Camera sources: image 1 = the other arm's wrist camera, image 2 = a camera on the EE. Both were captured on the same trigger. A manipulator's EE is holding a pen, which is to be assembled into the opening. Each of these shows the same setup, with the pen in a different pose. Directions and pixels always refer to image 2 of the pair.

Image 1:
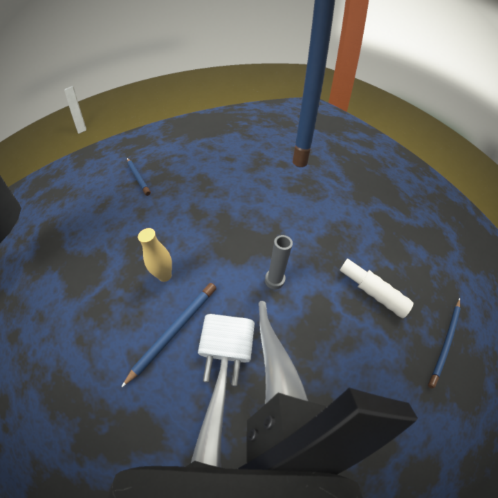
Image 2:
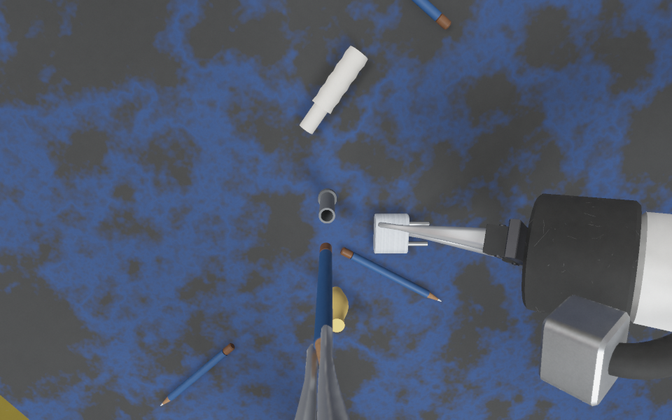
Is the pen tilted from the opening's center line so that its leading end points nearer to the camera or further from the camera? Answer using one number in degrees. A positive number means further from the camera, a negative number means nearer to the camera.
0

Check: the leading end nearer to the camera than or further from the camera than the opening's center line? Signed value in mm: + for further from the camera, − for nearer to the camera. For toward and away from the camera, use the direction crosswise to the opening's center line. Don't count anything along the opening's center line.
0.0

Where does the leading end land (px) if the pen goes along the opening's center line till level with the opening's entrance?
x=326, y=215

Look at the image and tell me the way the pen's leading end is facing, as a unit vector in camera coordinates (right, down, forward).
[0.00, -0.29, 0.96]

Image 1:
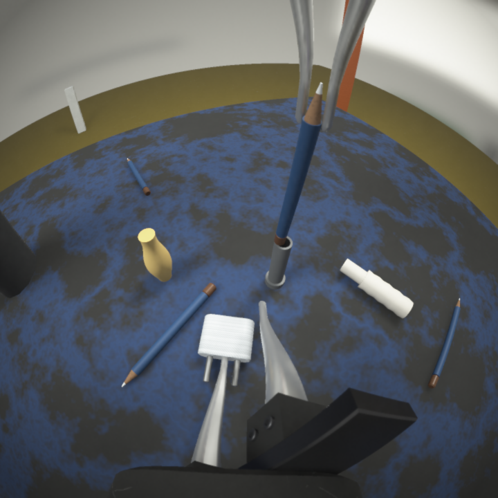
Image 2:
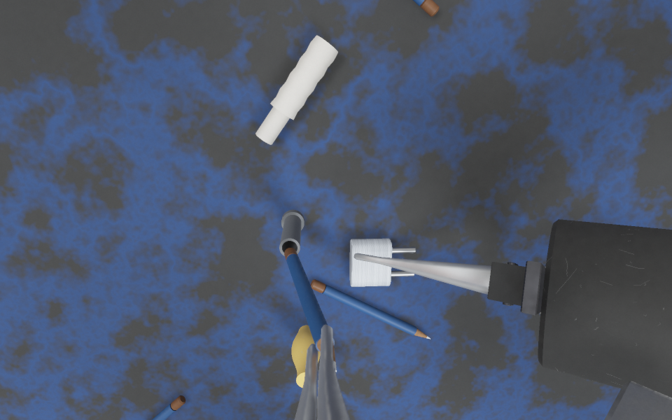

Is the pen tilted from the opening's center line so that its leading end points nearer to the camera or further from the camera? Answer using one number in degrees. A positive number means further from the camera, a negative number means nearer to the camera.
3

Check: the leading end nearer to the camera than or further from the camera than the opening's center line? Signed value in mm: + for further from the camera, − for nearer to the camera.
2.8

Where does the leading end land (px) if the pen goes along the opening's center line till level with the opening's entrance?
x=290, y=252

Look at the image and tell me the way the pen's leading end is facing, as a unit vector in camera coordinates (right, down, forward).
[-0.24, -0.25, 0.94]

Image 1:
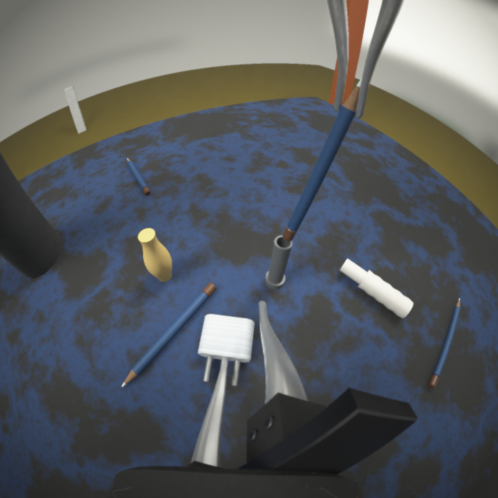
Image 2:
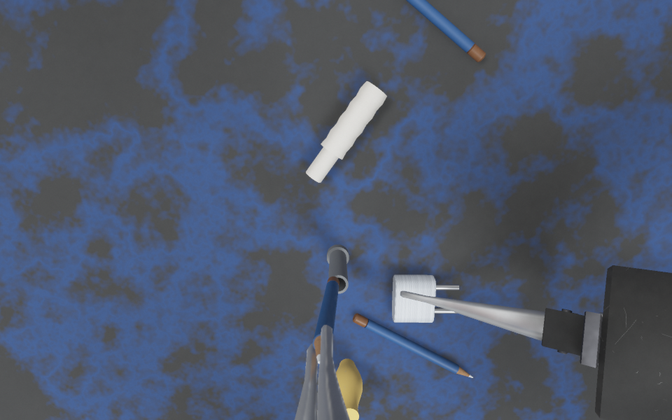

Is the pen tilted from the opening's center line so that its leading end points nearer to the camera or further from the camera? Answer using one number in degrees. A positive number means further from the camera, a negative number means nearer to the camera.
10

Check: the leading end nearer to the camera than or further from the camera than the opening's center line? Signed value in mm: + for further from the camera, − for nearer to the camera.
-2.3

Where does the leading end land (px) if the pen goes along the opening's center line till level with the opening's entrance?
x=333, y=281

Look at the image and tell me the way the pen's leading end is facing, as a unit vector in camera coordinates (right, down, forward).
[0.05, -0.05, 1.00]

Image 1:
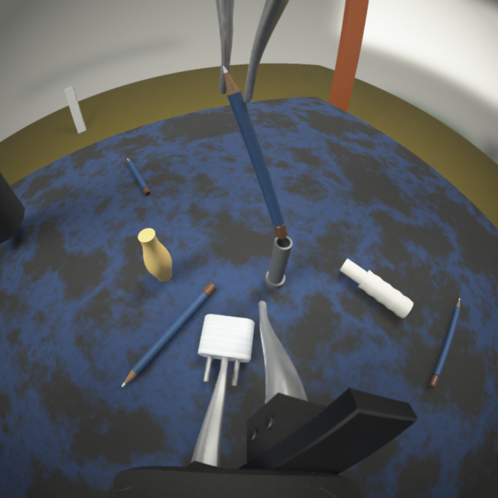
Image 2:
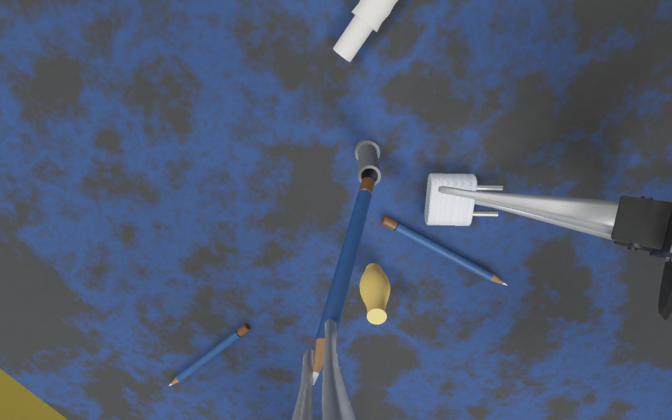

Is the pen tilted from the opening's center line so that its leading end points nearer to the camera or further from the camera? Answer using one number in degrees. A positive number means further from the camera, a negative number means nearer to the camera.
-21

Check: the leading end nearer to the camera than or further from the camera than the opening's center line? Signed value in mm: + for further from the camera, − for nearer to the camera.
1.1

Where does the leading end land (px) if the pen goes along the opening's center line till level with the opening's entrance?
x=368, y=178

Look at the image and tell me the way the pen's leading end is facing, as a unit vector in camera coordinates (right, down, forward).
[0.25, -0.70, 0.67]

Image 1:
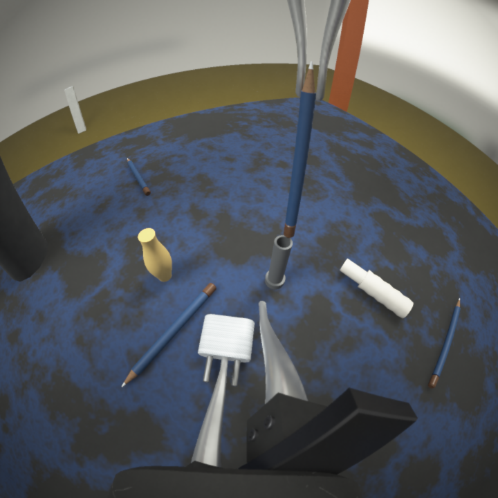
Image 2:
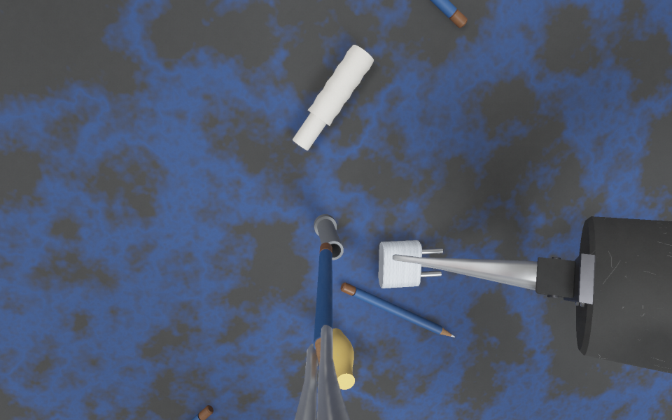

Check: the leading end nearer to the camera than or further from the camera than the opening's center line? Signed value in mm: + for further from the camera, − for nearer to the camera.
-4.4

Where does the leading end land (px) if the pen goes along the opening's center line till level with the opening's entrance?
x=325, y=246

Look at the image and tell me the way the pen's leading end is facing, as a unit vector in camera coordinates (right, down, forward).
[0.00, -0.29, 0.96]
